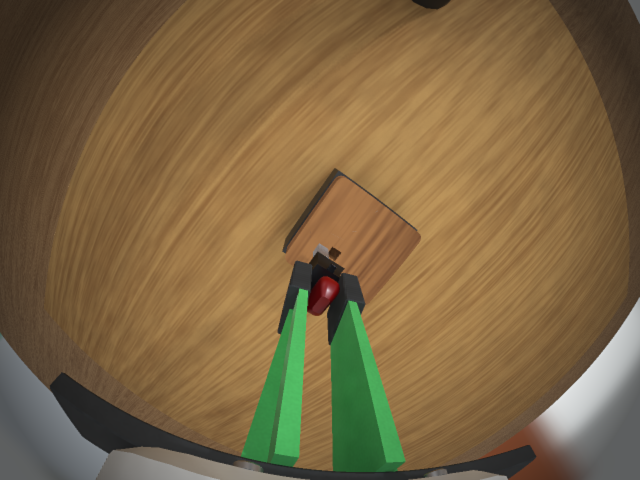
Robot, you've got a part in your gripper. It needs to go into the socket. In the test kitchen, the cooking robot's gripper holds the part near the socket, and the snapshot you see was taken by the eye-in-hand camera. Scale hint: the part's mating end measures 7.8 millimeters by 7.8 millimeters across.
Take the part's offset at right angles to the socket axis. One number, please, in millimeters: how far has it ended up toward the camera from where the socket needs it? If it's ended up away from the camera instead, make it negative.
+9.8 mm
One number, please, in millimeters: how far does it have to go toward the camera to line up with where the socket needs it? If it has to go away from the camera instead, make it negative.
-9.8 mm
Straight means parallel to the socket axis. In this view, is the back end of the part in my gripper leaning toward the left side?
Yes
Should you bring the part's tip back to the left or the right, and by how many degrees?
The left, 1.9°
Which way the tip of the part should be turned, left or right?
It should be turned to the left.
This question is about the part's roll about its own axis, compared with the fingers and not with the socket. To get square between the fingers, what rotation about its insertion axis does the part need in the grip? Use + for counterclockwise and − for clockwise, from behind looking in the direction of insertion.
18.2°
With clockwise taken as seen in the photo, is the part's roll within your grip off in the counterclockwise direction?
No
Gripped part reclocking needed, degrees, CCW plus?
+18.2°
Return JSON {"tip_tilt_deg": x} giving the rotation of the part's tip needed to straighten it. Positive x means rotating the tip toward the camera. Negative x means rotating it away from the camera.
{"tip_tilt_deg": 1.9}
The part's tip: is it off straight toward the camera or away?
Away, by 1.9°.
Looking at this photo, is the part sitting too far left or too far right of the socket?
It's sitting too far left.
